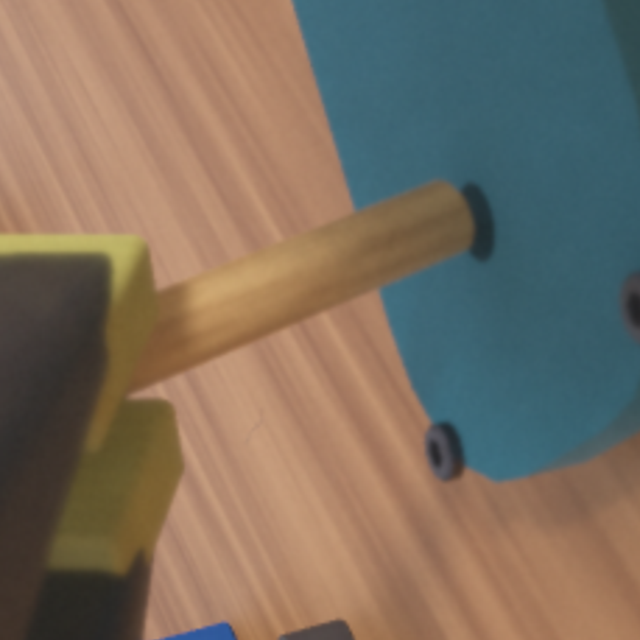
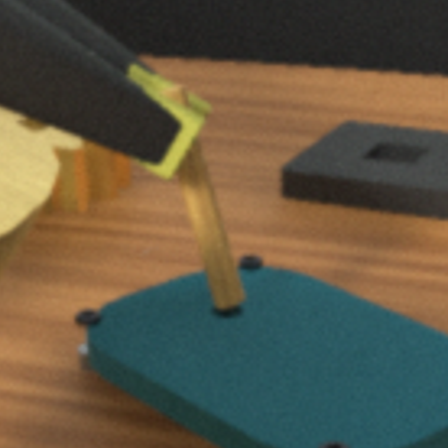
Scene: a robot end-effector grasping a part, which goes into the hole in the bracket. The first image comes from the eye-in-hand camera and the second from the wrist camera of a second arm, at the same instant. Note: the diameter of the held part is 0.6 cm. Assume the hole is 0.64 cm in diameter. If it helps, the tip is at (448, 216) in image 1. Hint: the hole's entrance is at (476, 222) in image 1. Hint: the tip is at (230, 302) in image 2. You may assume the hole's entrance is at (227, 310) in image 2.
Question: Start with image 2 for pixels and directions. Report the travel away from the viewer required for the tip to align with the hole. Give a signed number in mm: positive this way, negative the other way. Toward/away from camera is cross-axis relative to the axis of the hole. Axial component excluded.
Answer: 0.7
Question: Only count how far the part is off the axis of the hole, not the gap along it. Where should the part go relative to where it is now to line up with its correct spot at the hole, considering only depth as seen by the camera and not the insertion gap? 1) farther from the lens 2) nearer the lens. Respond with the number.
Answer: 1
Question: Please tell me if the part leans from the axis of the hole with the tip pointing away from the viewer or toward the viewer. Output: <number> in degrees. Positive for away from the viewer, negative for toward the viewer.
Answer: -6
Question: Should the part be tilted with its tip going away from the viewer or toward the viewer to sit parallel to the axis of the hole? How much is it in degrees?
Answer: 6 degrees away
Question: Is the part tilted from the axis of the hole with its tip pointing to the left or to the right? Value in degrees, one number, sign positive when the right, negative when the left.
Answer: 13
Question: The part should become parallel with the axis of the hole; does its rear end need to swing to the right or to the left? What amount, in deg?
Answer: 13 degrees right
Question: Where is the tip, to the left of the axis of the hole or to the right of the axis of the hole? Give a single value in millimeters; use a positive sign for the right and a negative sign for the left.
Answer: 0.6
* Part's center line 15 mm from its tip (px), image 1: (291, 281)
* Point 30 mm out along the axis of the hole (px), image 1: (98, 287)
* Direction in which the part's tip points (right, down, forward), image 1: [0.70, -0.37, 0.61]
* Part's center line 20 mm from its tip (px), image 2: (201, 204)
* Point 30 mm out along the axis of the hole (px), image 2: (222, 162)
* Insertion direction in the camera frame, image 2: [0.02, 0.92, 0.40]
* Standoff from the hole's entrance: 2.1 mm
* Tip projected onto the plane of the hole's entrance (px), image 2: (230, 312)
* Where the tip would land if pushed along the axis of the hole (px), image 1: (472, 212)
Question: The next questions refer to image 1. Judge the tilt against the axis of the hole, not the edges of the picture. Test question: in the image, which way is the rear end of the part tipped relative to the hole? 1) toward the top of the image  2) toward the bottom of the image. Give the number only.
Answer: 2
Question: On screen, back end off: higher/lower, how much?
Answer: Lower, 11°
